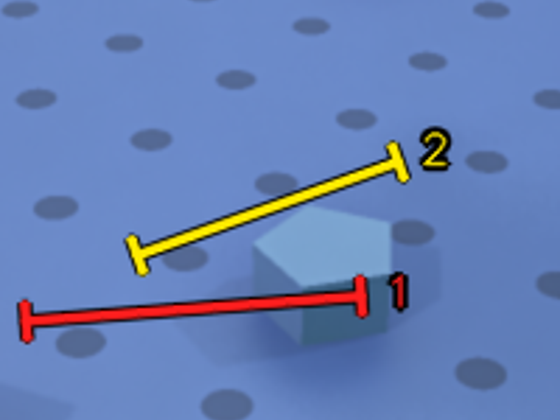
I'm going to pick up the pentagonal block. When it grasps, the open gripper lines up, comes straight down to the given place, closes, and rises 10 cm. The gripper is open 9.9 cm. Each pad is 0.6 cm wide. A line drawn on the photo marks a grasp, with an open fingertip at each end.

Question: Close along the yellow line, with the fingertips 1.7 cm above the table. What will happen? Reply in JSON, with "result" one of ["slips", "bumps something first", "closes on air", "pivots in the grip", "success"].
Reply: {"result": "closes on air"}
